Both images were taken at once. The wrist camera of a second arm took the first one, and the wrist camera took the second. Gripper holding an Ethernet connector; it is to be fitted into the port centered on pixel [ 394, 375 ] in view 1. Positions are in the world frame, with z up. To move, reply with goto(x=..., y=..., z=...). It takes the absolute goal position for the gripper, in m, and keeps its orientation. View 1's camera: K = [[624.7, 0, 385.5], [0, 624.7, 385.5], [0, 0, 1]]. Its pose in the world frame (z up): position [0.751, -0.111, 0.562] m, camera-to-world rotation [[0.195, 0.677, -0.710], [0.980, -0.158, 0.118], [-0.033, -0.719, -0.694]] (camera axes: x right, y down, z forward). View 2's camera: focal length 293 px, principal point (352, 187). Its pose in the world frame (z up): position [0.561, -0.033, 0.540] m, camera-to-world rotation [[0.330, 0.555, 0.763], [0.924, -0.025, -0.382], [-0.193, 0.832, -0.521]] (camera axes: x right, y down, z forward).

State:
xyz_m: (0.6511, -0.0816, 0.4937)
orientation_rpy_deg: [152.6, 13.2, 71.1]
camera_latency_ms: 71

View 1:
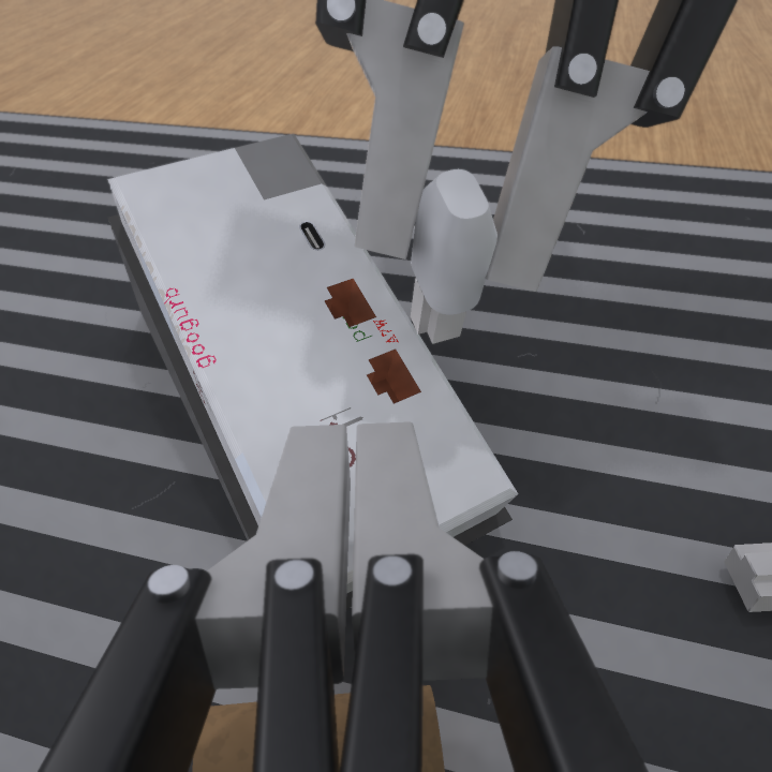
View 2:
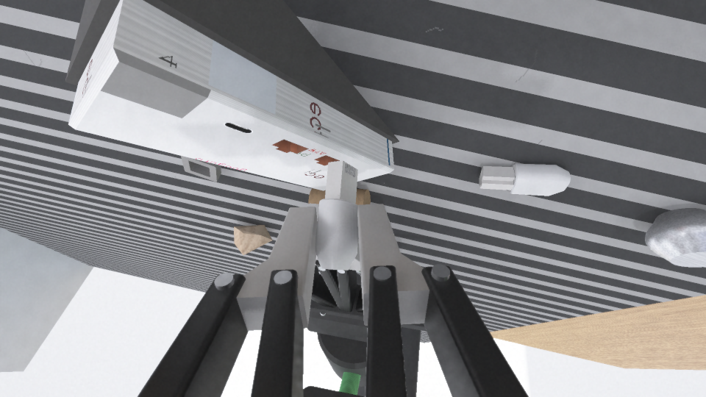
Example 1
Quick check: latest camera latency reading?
71 ms
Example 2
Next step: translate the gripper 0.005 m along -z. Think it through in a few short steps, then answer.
Now at (0.6511, -0.0816, 0.4937)
Move by (0.0000, 0.0000, -0.0050)
x: 0.6511 + 0.0000 = 0.6511
y: -0.0816 + 0.0000 = -0.0816
z: 0.4937 - 0.0050 = 0.4887
So: goto(x=0.6511, y=-0.0816, z=0.4887)
